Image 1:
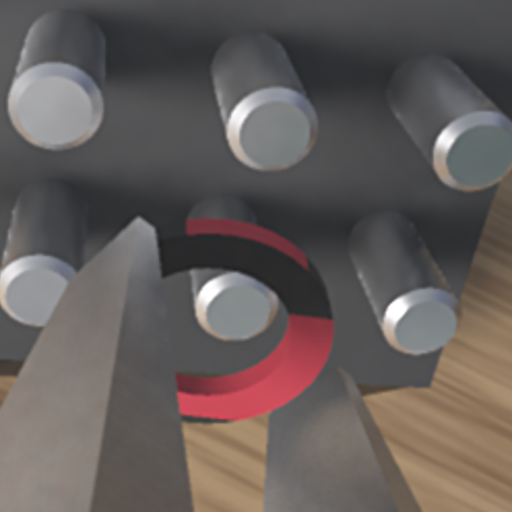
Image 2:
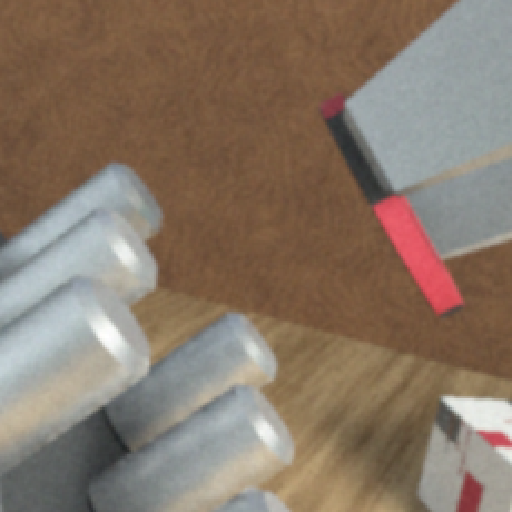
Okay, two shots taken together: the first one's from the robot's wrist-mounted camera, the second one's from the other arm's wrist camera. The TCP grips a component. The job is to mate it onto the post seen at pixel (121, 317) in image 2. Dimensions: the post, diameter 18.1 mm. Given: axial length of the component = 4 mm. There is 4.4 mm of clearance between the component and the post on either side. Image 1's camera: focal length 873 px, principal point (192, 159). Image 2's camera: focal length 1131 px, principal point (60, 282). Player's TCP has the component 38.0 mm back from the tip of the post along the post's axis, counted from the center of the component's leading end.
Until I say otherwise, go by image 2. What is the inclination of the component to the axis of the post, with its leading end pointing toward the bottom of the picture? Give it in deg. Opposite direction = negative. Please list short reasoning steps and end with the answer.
Leading end at (379, 211)
10 mm back along its center line: (436, 180)
If it were straight, that would be at (432, 175)
The difference has a component of 6.5 px toward the bottom of the picture
At about 6.25 px/mm, that's 6.5 / 6.25 = 1.0 mm
Its back end leans asin(1.0 / 10) = 6° that way, so its leading end points toward the top of the picture
Answer: -6
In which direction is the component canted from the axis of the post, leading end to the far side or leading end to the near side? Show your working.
If it were straight, the component would be seen about 90° from end-on
It's seen about 88° from end-on
Its back end leans 90 - 88 = 2° to the near side, so its leading end points to the far side
Answer: Far side
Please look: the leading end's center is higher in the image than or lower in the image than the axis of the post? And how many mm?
9.4 mm lower
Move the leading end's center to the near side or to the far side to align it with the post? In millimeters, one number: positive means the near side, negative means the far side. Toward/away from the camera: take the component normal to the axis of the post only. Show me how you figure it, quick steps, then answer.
Image 2: leading end at (379, 211), post at (121, 317)
Image 1: leading end at (207, 318), post at (55, 111)
Let g be the gap along the axis, d the offset away from image 2's camera, and s the offset downward in image 2
s ≈ 9.4 mm
In image 2 it looks 44.5 mm out along the axis: 0.97 g + 0.24 d - 0.01 s = 44.5
In image 1 it looks 29.9 mm across the axis (right is positive): 0.98 d - 0.18 s = 29.9
Solving: g = 38.0 mm, d = 32.2 mm
Answer: 32.2
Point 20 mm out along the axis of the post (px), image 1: (47, 157)
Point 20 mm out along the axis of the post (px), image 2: (233, 237)
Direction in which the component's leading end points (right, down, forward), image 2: [-0.82, 0.48, 0.31]
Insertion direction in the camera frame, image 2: [-0.78, 0.57, 0.26]
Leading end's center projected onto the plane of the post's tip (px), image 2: (191, 340)
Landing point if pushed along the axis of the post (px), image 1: (190, 204)
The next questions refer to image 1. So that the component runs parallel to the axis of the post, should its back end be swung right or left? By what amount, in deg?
4 deg right
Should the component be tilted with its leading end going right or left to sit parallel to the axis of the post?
Left
